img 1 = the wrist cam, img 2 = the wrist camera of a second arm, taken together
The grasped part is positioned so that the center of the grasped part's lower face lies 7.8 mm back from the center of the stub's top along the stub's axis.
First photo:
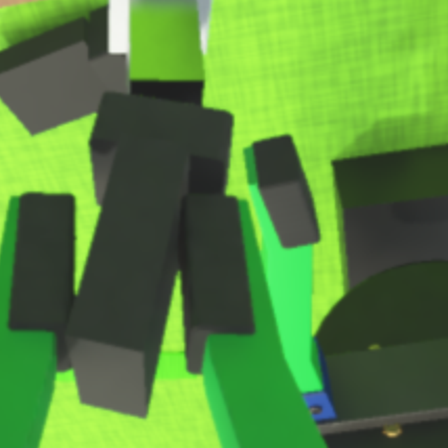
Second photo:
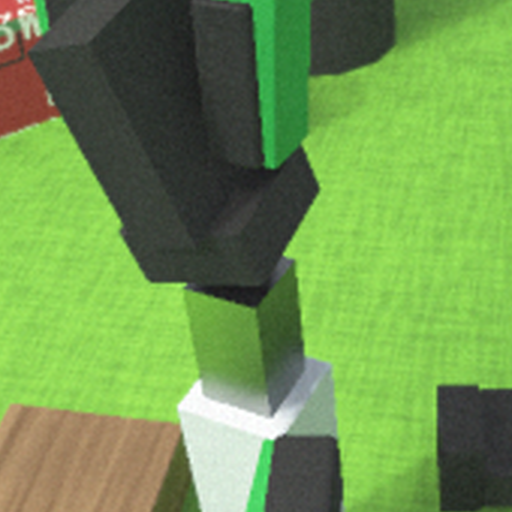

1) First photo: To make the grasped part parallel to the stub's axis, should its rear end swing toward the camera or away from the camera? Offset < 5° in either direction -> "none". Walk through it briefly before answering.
If it were straight, the grasped part would be seen about 48° from end-on
It's seen about 56° from end-on
Its rear end leans 56 - 48 = 8° away from the camera, so its leading end points toward the camera
Answer: Toward
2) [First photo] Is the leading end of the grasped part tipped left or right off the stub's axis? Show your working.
Leading end at (167, 137)
30 mm back along its center line: (130, 292)
If it were straight, that would be at (176, 284)
The difference has a component of 47.5 px left
At about 6.43 px/mm, that's 47.5 / 6.43 = 7.4 mm
Its rear end leans asin(7.4 / 30) = 14° that way, so its leading end points right
Answer: Right
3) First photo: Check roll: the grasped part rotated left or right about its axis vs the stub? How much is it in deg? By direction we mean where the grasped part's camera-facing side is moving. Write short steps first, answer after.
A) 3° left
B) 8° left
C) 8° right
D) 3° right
Across its leading end, its midline runs from (105, 127) to (231, 148)
Matched to the stub, that would run from (105, 125) to (231, 150)
So it's rolled about 3° left
Answer: A
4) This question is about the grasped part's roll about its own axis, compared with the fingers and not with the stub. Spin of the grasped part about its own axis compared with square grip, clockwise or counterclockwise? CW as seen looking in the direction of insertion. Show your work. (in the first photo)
Across its leading end, its midline runs from (105, 127) to (231, 148)
Square in the fingers, that would run from (105, 124) to (231, 151)
So it's rolled about 4° counterclockwise
Answer: Counterclockwise
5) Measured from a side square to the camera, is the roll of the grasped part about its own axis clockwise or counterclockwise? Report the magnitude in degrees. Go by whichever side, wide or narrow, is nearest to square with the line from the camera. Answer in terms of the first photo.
8° counterclockwise
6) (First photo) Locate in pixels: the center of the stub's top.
(165, 105)
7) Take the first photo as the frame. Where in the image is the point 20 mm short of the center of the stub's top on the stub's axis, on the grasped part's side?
(171, 192)
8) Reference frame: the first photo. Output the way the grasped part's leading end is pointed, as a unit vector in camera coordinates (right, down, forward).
[0.26, -0.77, 0.58]
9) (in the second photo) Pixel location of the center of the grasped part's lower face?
(234, 234)
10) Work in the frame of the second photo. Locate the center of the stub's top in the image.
(239, 273)
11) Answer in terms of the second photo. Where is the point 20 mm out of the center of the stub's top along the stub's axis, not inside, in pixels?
(225, 168)
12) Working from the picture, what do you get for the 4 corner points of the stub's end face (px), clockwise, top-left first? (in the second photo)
(224, 240), (295, 259), (255, 309), (182, 288)
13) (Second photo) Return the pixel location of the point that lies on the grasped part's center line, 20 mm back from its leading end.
(183, 132)
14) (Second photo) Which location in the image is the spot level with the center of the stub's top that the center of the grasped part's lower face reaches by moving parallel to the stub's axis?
(239, 273)
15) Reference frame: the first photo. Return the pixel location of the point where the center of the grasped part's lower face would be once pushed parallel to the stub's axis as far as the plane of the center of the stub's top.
(165, 105)
